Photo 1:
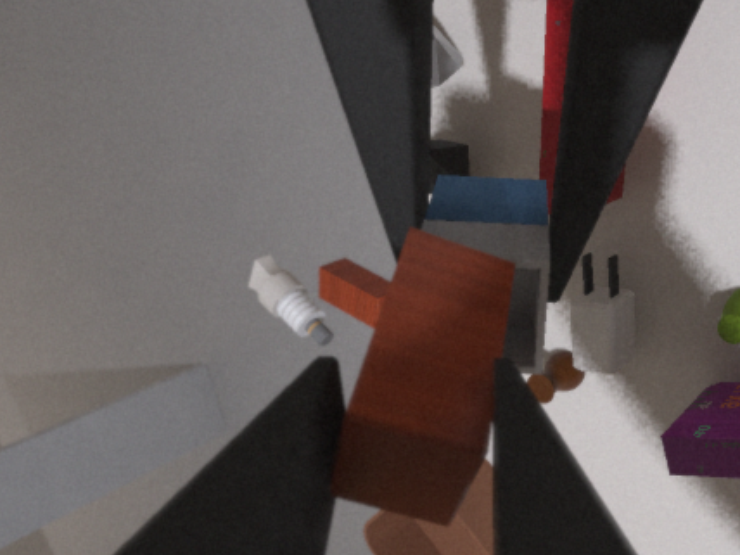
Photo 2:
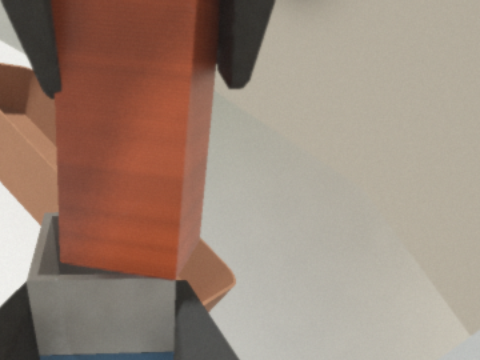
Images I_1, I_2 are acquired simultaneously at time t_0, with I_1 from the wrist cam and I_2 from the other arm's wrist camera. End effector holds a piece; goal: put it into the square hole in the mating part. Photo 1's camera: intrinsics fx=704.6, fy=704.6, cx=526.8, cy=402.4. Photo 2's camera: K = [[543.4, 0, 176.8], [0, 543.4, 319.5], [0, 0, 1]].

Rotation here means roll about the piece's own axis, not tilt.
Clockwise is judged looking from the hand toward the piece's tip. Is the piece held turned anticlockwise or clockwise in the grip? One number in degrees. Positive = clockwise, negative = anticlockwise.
17.1
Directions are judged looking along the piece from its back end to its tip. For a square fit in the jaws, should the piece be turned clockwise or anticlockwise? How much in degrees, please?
anticlockwise, 17.1°
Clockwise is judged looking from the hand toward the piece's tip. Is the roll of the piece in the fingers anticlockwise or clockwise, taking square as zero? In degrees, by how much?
clockwise, 17.1°
